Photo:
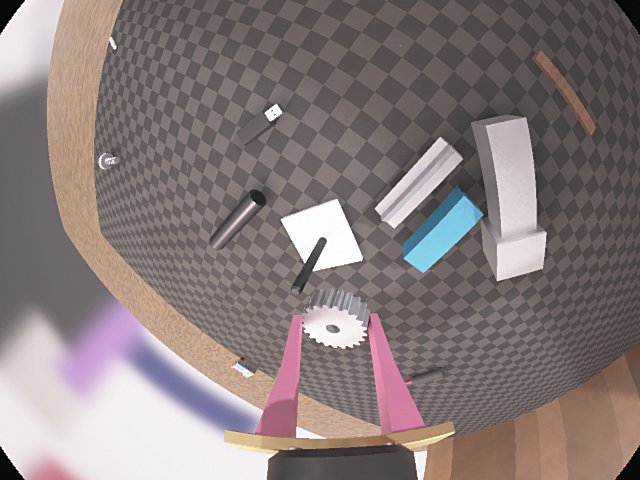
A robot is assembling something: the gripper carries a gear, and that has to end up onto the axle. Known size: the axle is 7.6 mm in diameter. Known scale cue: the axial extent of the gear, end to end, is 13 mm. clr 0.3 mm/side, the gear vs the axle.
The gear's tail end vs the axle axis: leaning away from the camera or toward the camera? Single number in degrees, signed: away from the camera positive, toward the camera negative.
-0.2
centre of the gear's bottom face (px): (338, 311)
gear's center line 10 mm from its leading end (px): (334, 324)
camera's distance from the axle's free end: 15.0 cm
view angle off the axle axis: 49.4 deg
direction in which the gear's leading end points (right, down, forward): [0.28, -0.51, 0.82]
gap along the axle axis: 7 mm
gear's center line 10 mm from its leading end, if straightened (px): (334, 324)
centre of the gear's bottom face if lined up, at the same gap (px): (291, 299)
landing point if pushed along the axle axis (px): (340, 303)
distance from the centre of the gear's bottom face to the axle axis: 30 mm
